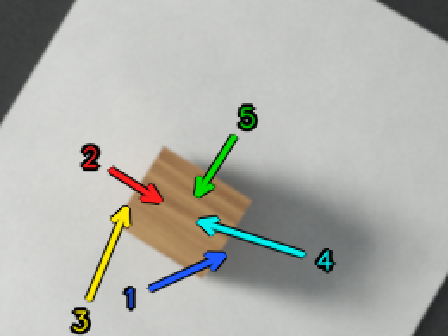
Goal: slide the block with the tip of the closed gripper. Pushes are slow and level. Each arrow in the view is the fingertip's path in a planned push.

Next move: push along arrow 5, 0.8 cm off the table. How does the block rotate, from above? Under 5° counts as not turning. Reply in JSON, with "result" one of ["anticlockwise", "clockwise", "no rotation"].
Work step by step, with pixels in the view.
The push goes from (233, 137) to (197, 194).
In the view, it goes mostly down.
The center of mass is at (183, 214).
The push's line passes through the center of mass.
Pushing down, through the center of mass, slides it with almost no turn.
Answer: {"result": "no rotation"}
